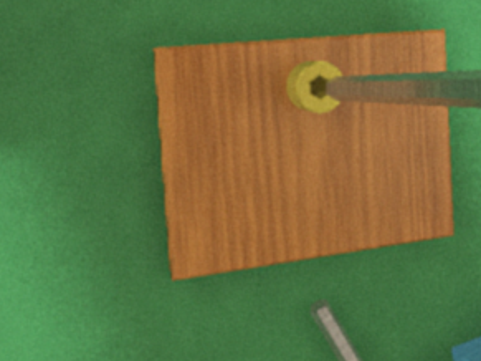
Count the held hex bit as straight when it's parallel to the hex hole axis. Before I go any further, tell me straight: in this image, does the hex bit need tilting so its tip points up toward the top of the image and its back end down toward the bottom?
Yes

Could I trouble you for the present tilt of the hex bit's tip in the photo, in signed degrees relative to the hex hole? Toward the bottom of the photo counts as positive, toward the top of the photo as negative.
+3°

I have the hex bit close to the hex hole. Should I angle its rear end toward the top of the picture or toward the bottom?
Bottom
